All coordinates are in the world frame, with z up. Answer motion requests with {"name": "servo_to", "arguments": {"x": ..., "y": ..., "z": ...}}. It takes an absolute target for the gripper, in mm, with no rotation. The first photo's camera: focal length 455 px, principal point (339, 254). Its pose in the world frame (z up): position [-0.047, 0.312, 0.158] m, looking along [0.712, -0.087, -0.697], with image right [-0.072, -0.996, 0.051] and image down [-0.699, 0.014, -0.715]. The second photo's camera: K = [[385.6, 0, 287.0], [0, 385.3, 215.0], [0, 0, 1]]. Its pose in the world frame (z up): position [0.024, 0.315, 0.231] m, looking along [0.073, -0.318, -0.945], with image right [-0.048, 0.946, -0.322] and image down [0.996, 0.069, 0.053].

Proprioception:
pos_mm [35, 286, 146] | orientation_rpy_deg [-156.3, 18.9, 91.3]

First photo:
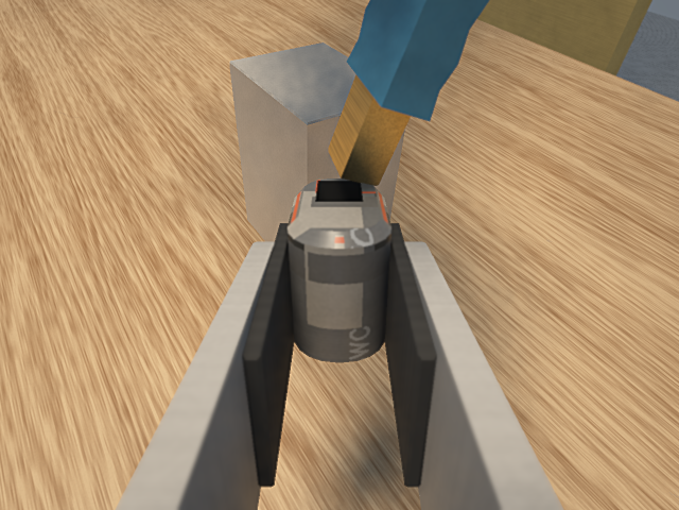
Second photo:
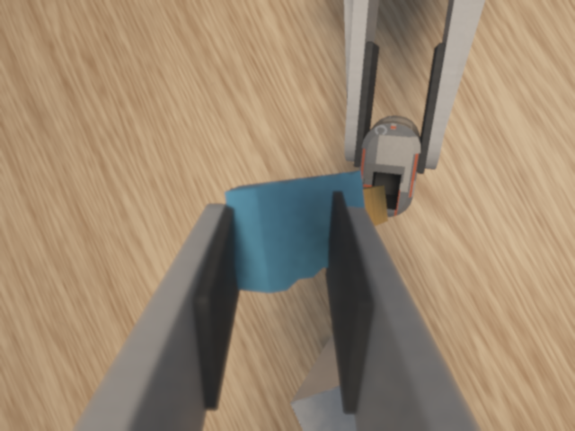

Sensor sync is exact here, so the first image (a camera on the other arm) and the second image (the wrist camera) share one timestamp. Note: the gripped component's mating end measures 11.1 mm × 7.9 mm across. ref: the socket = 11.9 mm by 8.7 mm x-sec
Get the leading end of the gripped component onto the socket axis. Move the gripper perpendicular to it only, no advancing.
{"name": "servo_to", "arguments": {"x": 32, "y": 289, "z": 147}}
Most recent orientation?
[-156.3, 18.9, 91.3]
